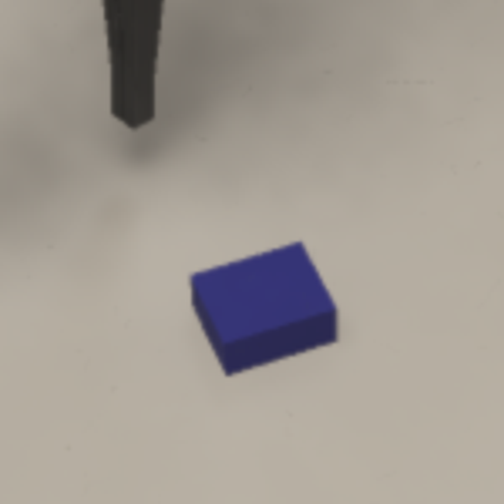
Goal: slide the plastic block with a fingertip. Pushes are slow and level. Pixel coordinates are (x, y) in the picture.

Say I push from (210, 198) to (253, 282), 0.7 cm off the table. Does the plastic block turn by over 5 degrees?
No.
